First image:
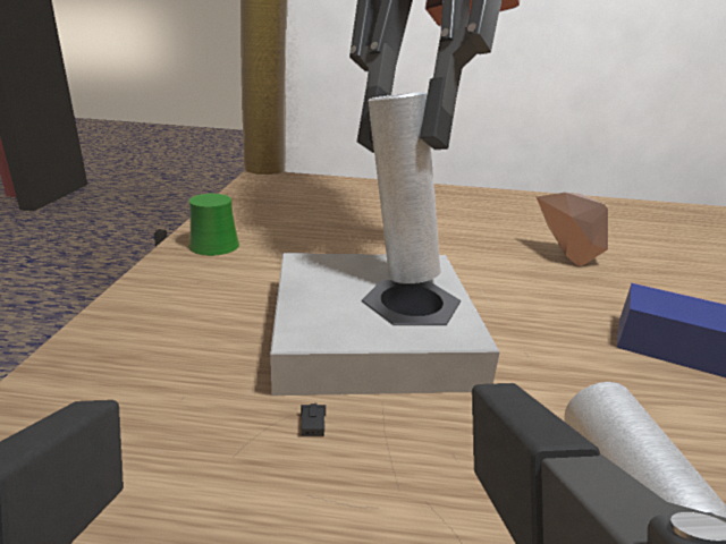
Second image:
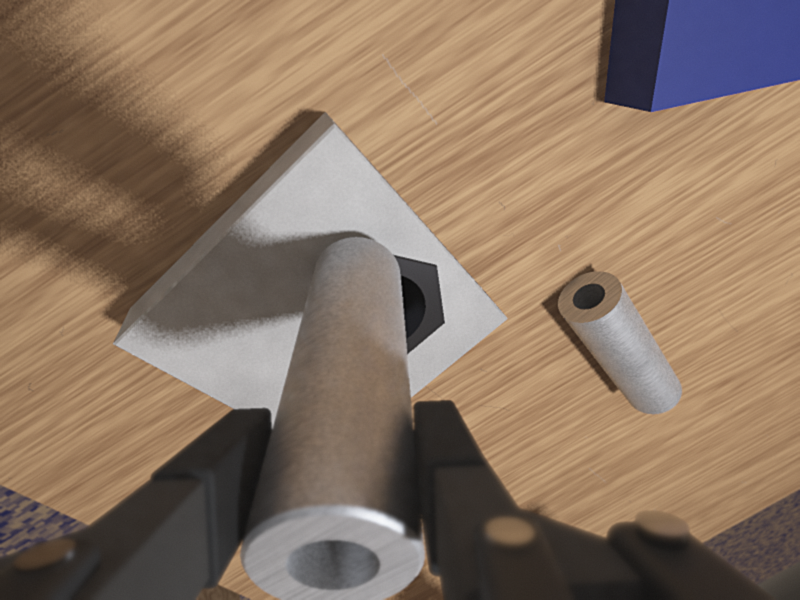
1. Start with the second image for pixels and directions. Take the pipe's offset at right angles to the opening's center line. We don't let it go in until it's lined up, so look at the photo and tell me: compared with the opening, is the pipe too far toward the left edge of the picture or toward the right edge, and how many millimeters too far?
Toward the left edge, 4 mm
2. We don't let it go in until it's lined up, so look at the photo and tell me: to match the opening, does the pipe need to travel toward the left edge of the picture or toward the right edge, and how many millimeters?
Toward the right edge, 4 mm
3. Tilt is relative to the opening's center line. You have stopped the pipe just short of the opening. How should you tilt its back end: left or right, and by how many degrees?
Right, 12°
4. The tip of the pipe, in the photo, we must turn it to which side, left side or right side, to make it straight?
left
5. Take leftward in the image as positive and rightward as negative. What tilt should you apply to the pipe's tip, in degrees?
12°
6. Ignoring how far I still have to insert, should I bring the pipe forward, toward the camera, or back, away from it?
I should bring it back.
